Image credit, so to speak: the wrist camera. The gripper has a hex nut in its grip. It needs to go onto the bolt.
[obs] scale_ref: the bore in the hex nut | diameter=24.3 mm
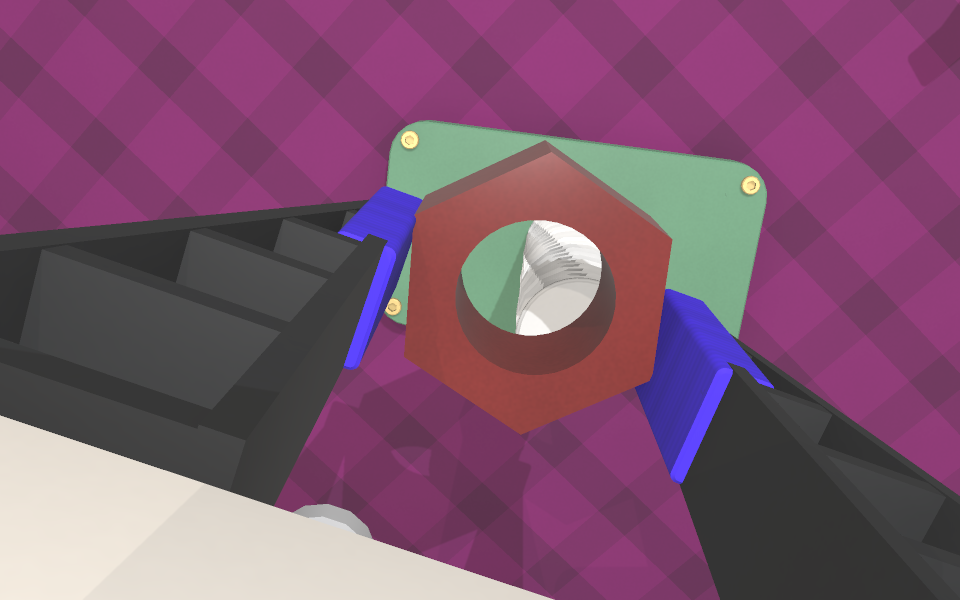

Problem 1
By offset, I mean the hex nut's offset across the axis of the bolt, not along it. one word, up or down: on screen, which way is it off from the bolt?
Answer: up

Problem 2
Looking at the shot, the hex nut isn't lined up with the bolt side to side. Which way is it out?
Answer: Left

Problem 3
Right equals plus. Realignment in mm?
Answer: 8.7 mm

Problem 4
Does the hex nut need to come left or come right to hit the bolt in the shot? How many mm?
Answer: Right, 8.7 mm

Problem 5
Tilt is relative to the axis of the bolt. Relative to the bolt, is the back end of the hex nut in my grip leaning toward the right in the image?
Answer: Yes

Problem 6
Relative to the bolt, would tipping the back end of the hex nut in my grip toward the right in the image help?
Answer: No
